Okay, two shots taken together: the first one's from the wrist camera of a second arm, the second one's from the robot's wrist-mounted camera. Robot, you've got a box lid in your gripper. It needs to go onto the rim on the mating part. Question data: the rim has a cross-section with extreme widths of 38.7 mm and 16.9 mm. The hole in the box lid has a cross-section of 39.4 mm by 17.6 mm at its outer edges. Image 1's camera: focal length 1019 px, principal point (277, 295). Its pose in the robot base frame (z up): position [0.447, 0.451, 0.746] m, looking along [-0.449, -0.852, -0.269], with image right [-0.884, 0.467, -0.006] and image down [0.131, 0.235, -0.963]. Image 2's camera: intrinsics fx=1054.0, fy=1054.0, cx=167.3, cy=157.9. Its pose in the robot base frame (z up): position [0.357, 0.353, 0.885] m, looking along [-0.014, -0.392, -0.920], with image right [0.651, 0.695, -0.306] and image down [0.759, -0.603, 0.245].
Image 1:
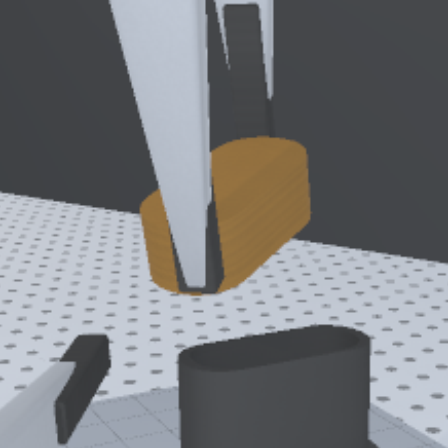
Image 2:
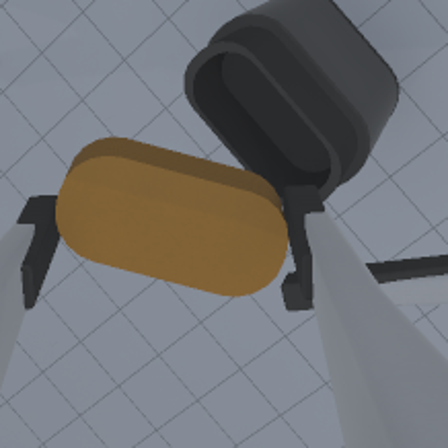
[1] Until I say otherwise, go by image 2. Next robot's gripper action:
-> Swing the box lid's rear end 16° left, pivoting on its leading end. Twist it 32° clockwise, as seen from its rear end. Move the box lid 13 mm right and 12 mm up in the image. Then guide it straight on.
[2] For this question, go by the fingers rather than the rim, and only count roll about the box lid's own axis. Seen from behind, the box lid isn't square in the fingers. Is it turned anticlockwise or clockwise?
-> clockwise
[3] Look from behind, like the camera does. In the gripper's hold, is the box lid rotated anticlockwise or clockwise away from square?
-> It's rotated clockwise by 18 degrees.
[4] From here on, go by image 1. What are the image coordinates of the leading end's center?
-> (234, 243)
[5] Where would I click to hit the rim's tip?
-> (276, 346)
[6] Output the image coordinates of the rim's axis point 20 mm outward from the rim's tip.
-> (275, 244)
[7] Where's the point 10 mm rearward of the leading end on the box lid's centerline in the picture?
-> (228, 198)
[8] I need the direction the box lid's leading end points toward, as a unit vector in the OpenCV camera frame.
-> [0.08, 0.85, 0.52]
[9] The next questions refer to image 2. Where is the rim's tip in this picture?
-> (261, 126)
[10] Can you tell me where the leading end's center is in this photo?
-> (173, 203)
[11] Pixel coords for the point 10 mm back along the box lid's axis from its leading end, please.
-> (172, 219)
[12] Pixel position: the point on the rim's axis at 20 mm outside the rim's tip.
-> (236, 150)
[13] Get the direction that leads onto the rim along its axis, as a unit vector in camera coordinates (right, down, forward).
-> [0.31, -0.25, 0.92]
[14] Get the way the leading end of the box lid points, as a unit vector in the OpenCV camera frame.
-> [0.03, -0.26, 0.97]
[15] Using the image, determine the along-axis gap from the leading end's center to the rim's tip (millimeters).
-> 17 mm
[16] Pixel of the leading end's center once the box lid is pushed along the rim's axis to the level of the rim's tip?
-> (198, 180)
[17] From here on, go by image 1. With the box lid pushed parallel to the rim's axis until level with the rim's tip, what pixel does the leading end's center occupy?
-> (235, 322)
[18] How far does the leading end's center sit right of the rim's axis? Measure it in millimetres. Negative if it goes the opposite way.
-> -8
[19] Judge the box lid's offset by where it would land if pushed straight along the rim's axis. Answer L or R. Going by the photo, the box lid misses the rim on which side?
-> L
